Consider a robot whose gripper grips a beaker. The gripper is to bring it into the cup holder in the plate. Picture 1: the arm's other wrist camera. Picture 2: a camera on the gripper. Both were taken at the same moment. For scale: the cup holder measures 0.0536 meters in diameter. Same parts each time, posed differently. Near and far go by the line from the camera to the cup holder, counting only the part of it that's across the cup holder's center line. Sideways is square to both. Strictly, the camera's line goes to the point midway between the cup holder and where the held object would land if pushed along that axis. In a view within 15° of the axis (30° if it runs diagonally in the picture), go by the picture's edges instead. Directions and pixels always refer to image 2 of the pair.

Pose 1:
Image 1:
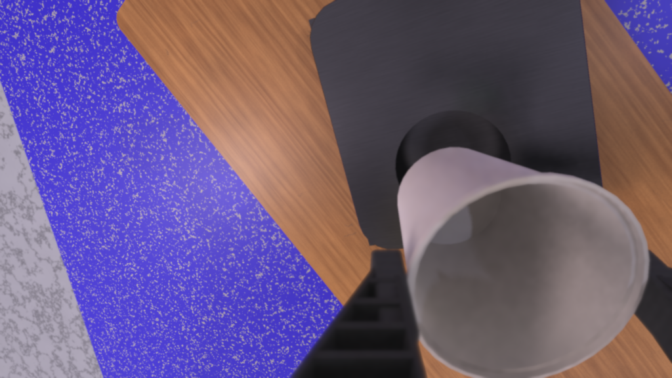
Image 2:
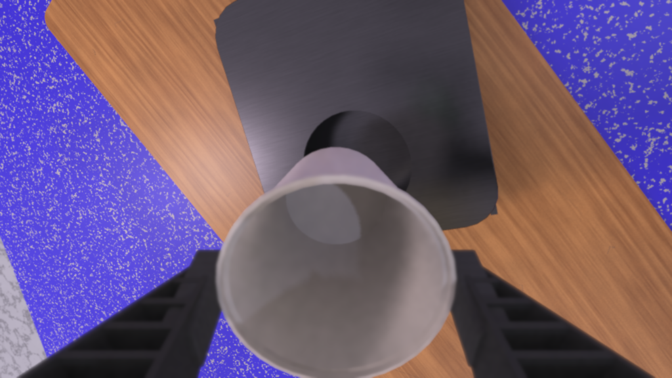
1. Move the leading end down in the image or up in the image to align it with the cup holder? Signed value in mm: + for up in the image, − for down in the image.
5
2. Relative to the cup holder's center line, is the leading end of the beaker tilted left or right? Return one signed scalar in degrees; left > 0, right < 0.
16
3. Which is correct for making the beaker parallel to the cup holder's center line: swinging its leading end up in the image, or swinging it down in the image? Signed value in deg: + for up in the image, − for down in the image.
-2
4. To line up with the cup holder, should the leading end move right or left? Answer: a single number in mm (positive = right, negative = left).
0
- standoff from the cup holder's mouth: 33 mm

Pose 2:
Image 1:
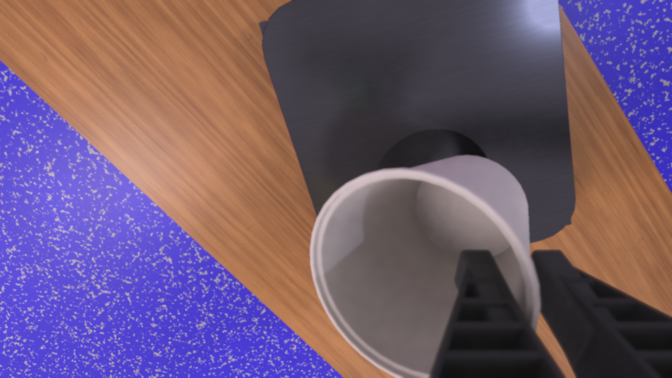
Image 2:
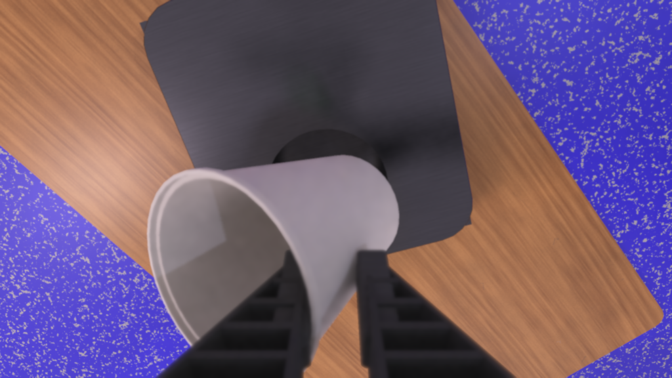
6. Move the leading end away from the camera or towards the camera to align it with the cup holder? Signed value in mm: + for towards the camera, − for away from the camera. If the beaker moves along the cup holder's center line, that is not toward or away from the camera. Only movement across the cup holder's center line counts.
1
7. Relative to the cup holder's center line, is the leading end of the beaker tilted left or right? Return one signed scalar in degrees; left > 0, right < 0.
-32
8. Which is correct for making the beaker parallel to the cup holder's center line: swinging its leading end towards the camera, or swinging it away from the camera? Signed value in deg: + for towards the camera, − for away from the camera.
2
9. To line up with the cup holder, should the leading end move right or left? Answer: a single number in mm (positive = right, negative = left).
-8
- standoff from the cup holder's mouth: 22 mm

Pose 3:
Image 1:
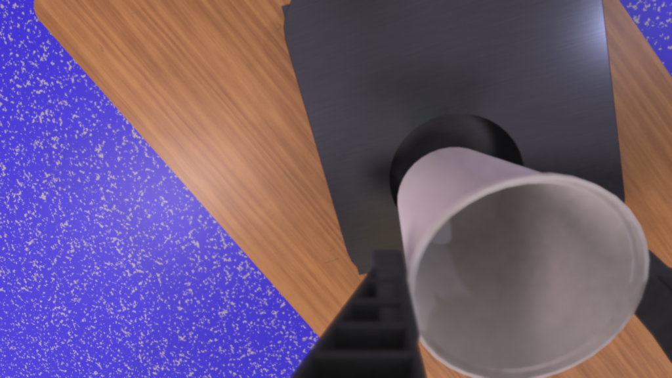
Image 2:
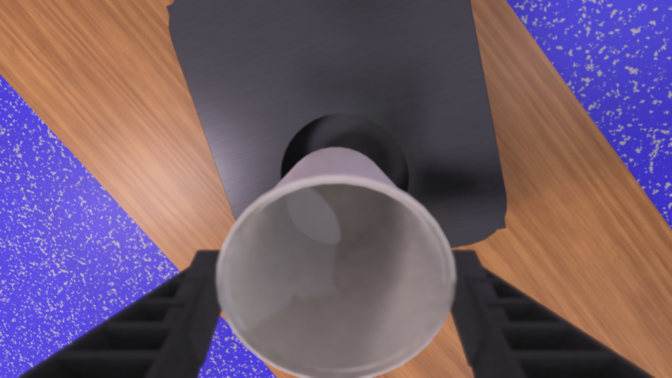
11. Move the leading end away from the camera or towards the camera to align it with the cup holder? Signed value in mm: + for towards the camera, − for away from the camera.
7
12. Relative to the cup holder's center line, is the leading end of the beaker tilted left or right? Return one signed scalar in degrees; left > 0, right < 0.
10
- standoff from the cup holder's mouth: 5 mm

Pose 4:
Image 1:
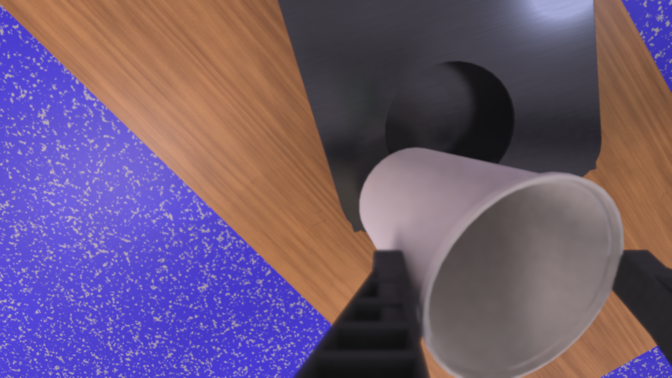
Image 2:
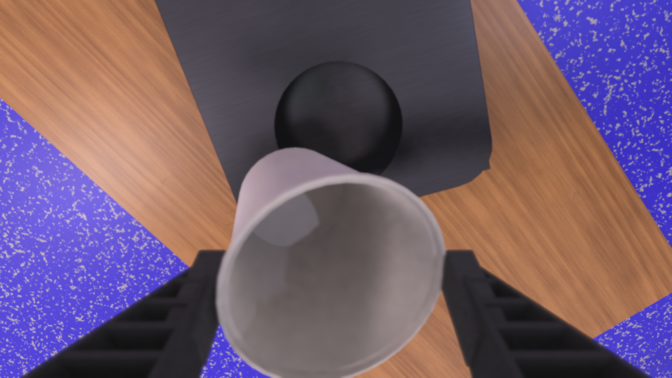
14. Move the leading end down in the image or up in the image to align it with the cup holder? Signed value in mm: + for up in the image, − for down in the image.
26
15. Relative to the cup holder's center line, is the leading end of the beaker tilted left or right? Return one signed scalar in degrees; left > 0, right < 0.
17
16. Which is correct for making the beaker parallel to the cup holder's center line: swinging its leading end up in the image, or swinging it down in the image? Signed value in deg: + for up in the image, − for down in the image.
0
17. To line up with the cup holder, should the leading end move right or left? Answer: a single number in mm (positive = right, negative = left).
18
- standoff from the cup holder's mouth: 15 mm

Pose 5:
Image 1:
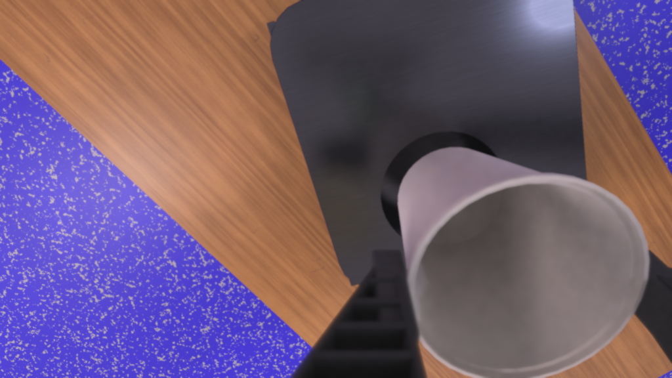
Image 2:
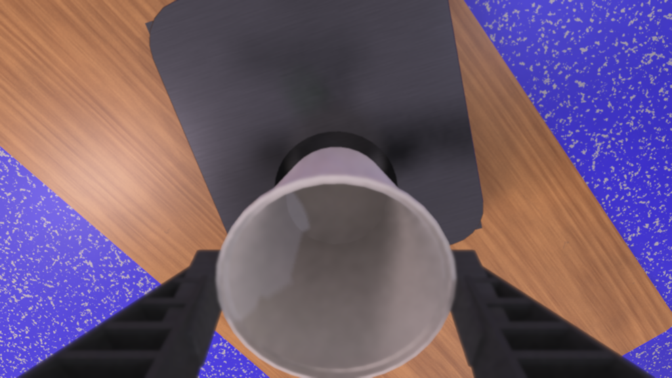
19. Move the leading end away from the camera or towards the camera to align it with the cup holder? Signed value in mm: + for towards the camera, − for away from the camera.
-1
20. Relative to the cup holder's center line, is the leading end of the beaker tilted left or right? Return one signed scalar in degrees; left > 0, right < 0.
0
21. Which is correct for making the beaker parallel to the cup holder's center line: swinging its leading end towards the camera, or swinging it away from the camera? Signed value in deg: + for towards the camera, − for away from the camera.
0
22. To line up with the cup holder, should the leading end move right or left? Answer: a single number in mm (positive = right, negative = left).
0
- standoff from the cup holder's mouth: 11 mm

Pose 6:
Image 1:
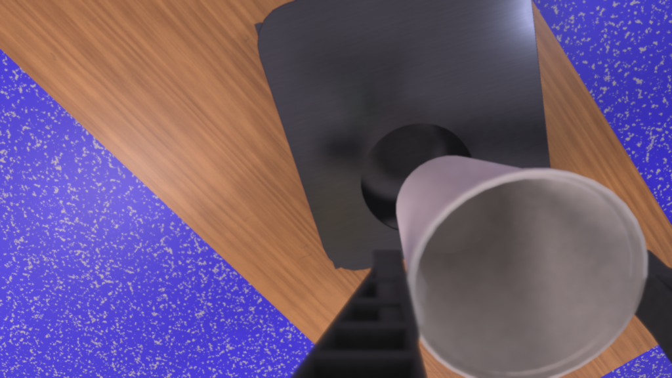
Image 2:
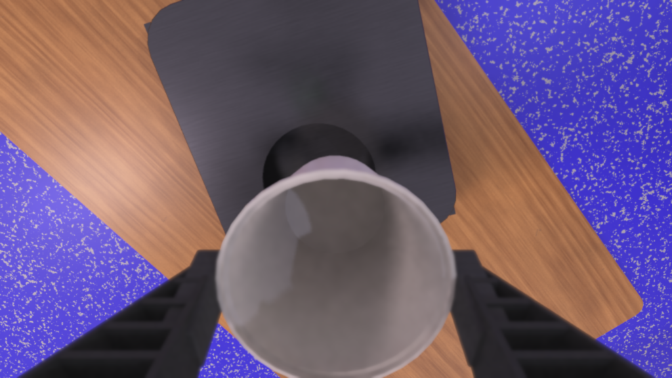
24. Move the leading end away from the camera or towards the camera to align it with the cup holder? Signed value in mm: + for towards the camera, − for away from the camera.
3
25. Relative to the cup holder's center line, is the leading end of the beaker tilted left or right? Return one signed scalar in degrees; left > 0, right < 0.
0
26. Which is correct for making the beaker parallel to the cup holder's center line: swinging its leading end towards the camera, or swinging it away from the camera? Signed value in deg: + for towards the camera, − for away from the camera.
3
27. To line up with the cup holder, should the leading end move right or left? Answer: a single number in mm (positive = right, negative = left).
-8
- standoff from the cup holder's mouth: 25 mm
